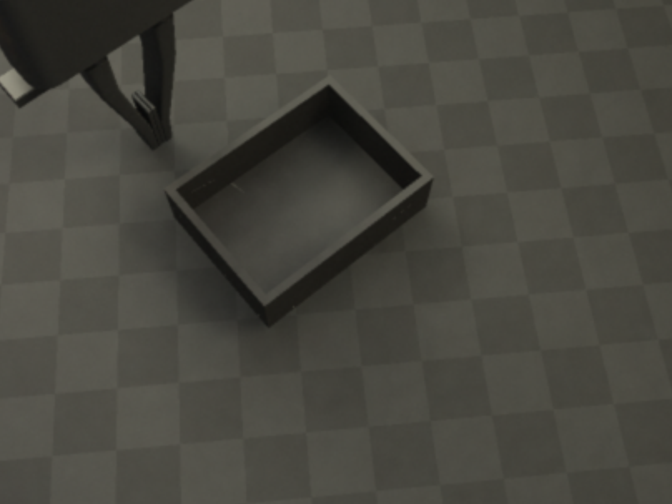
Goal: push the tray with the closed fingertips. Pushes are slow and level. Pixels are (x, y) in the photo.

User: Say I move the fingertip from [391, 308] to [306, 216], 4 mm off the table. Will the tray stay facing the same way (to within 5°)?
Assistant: Yes.
